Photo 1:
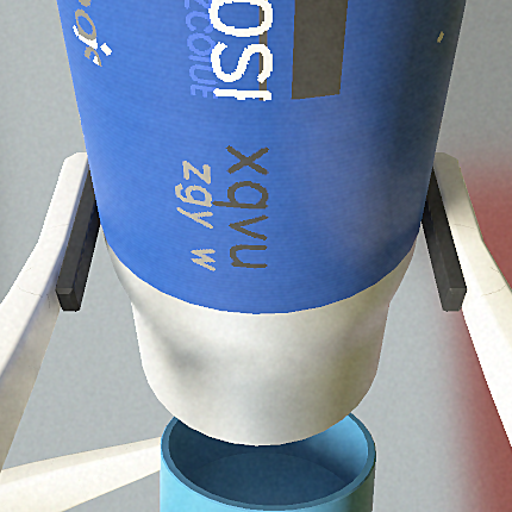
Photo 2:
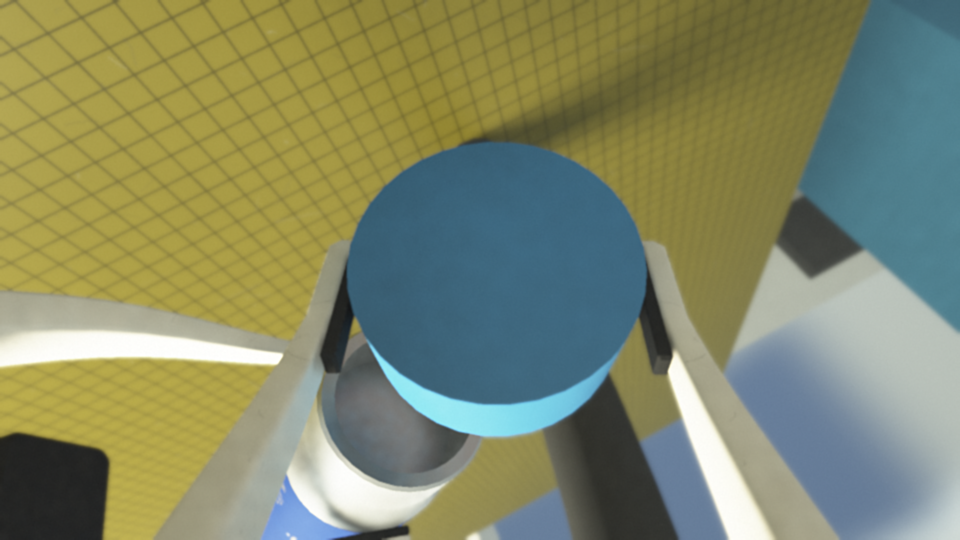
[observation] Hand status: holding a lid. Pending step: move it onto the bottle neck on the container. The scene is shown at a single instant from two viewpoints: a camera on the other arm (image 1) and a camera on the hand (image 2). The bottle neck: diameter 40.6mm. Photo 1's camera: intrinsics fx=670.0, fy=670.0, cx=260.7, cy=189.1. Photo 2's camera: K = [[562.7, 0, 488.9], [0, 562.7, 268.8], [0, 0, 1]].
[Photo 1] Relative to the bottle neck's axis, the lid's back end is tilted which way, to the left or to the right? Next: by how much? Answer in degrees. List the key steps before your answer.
Leading end at (268,439)
10 mm back along its center line: (266,481)
If it were straight, that would be at (267,463)
The difference has a component of 1.0 px to the left
At about 4.56 px/mm, that's 1.0 / 4.56 = 0.2 mm
Its back end leans asin(0.2 / 10) = 1° that way, so its leading end points to the right
Answer: left, 1°
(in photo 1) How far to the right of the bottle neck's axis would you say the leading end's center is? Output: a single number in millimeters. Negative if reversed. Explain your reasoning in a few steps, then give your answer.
Leading end at (268,439), bottle neck at (260,338)
Gap along the axis ≈ 39.1 mm
Pushed straight on, it lands at (270,319)
Its miss has a component of 9.4 px to the right
Scale that way ≈ 5.74 px/mm
Offset = 9.4 / 5.74 = 1.6 mm
Answer: 1.6
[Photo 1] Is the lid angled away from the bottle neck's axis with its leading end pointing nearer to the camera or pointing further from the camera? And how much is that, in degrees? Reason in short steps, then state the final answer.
Leading end at (268,439)
10 mm back along its center line: (266,481)
If it were straight, that would be at (267,463)
The difference has a component of 19.8 px nearer to the camera
At about 4.36 px/mm, that's 19.8 / 4.36 = 4.5 mm
Its back end leans asin(4.5 / 10) = 27° that way, so its leading end points further from the camera
Answer: further, 27°
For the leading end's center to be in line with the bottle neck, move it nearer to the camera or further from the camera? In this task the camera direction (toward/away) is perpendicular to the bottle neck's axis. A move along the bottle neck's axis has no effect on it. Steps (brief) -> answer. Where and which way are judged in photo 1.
Photo 1: leading end at (268,439), bottle neck at (260,338)
Photo 2: leading end at (496,310), bottle neck at (407,399)
Let g be the gap along the axis, d the offset away from photo 1's camera, and s the offset to the right in photo 1
s ≈ 1.6 mm
In photo 1 it looks 20.9 mm out along the axis: 0.62 g - 0.78 d + 0.01 s = 20.9
In photo 2 it looks 22.3 mm out along the axis: 0.47 g + 0.67 d + 0.57 s = 22.3
Solving: g = 39.2 mm, d = 4.4 mm
Answer: nearer
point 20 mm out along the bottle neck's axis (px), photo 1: (260,405)
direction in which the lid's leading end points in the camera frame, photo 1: [0.03, -0.98, -0.21]
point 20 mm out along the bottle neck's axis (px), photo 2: (439,363)
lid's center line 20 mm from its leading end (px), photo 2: (496,257)
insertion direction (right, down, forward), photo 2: [-0.43, 0.54, 0.73]
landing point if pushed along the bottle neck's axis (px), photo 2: (423,391)
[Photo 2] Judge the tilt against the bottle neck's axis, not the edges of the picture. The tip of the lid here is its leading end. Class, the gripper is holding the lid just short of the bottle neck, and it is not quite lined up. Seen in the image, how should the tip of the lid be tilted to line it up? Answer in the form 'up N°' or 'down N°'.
down 8°
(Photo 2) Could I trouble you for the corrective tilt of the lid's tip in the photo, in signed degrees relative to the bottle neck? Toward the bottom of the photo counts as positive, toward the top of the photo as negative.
+8°
